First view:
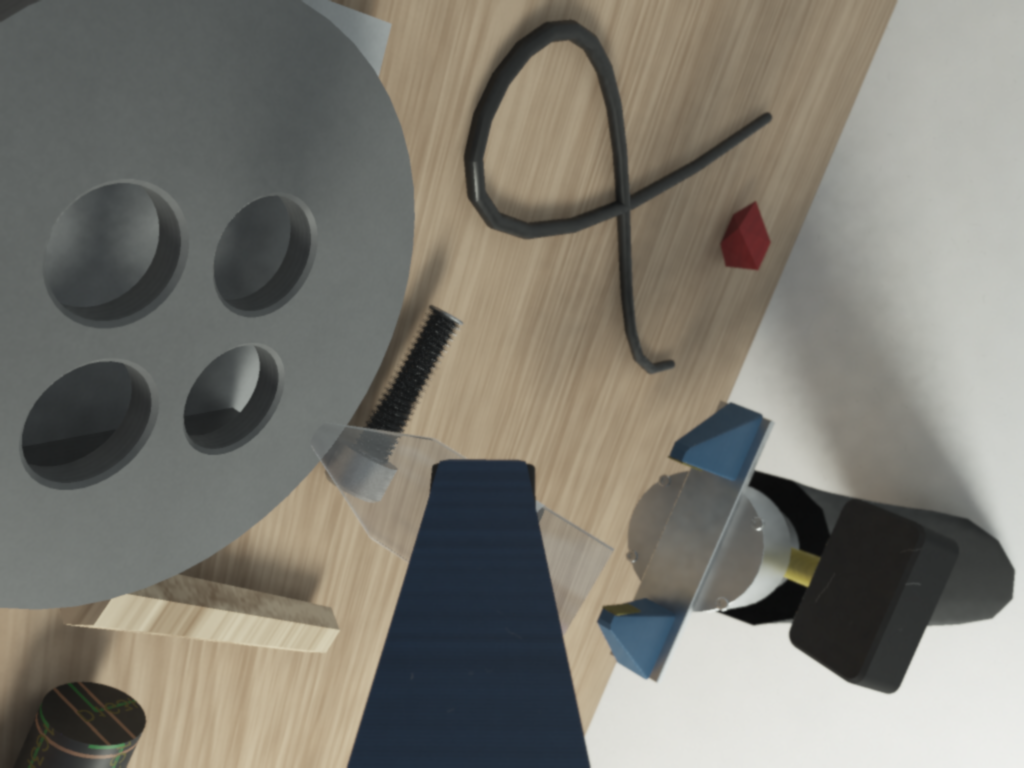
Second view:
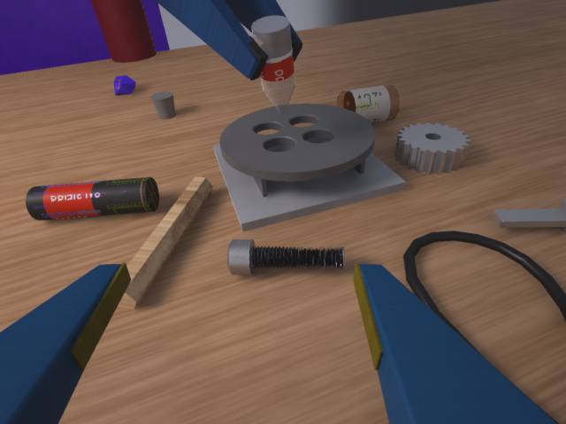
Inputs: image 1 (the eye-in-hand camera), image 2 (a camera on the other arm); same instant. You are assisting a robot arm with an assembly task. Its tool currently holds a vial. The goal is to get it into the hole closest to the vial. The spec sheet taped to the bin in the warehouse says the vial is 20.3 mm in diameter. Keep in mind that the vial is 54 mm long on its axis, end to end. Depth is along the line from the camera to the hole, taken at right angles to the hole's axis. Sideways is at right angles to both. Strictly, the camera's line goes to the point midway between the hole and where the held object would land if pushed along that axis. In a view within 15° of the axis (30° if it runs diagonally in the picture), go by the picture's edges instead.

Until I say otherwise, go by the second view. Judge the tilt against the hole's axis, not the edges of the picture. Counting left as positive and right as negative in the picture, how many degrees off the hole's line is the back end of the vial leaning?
4°
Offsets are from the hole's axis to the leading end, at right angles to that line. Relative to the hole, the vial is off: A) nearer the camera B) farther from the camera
B
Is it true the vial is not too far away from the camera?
No
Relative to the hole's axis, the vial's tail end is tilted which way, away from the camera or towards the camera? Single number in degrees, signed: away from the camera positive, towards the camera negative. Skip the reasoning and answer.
-13
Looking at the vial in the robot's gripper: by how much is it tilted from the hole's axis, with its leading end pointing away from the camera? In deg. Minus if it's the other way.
13
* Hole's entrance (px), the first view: (236, 399)
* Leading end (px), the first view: (320, 434)
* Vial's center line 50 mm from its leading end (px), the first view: (561, 588)
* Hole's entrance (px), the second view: (279, 143)
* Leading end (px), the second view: (282, 110)
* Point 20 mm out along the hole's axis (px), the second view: (277, 115)
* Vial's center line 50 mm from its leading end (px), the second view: (271, 32)
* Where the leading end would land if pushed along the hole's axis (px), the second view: (284, 142)
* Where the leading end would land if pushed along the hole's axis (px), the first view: (237, 381)
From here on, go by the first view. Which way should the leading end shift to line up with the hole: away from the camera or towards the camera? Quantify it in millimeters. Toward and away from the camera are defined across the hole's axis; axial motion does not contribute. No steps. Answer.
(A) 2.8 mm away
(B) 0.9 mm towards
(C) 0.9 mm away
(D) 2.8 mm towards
A
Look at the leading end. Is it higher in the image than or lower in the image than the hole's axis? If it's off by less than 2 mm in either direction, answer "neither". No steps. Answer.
Higher
